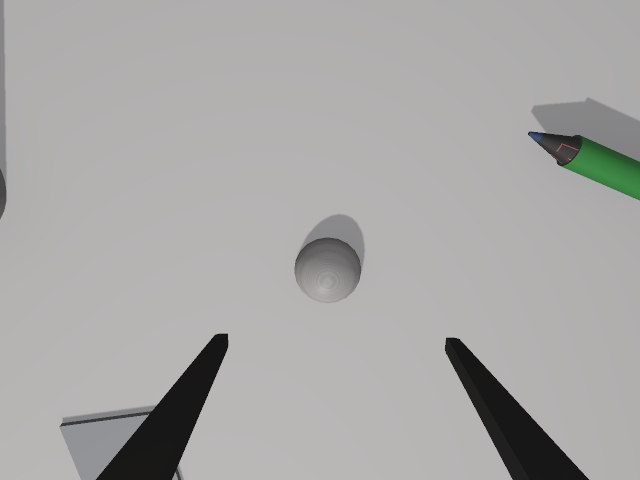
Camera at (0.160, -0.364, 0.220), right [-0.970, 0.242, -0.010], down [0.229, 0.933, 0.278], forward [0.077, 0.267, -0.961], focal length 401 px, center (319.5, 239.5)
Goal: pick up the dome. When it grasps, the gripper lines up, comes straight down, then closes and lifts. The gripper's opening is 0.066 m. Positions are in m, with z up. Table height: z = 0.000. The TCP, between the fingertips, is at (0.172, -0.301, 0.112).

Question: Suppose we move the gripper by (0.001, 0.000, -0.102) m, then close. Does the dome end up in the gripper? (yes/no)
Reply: no

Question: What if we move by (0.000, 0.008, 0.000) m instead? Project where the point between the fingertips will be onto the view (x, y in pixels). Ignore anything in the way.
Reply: (342, 362)

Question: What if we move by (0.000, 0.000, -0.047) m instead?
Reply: (333, 282)

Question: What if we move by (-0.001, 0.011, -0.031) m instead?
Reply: (342, 325)

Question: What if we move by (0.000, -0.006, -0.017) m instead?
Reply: (331, 300)
